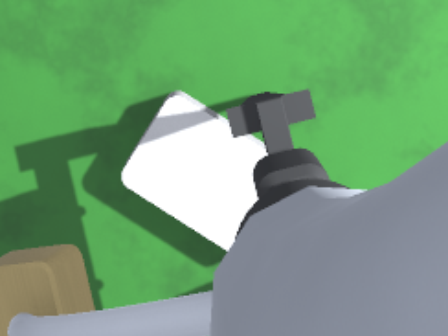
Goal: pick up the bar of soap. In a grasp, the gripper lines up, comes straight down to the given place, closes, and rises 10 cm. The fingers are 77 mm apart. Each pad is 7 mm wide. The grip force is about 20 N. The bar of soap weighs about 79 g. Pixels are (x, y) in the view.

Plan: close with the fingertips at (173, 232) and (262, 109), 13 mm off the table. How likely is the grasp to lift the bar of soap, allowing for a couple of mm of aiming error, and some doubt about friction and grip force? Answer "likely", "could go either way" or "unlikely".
likely
